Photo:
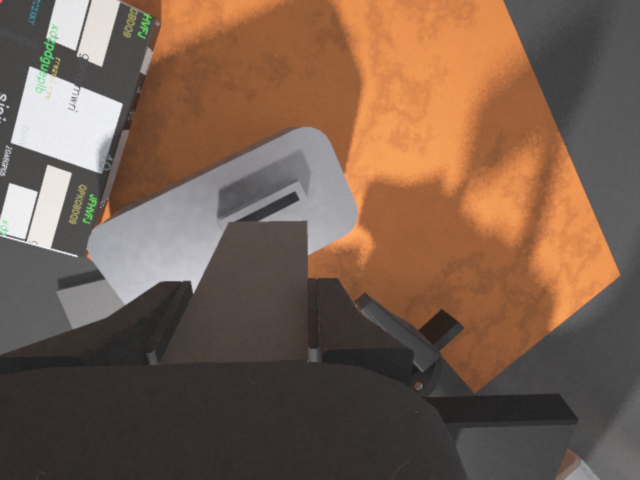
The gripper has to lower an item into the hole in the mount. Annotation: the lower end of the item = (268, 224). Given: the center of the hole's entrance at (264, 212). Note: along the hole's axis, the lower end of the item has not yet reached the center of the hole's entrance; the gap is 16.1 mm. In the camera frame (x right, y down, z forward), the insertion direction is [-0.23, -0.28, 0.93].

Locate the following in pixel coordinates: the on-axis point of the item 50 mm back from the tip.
(252, 292)
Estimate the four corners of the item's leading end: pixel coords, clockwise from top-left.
(228, 221), (307, 220), (307, 226), (229, 227)
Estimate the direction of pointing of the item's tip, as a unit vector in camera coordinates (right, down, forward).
[-0.03, -0.42, 0.91]
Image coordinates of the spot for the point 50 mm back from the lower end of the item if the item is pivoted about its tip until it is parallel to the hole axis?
(287, 267)
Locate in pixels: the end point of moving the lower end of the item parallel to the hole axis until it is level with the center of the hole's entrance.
(264, 215)
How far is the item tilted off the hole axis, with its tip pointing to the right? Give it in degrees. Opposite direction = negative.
+11
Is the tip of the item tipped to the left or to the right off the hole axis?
Right
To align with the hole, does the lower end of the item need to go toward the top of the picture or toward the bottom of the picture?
Up
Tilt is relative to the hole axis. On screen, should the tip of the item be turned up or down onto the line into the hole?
down
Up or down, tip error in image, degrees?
Up 8°
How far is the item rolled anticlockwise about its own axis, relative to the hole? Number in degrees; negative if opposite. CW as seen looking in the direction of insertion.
-23
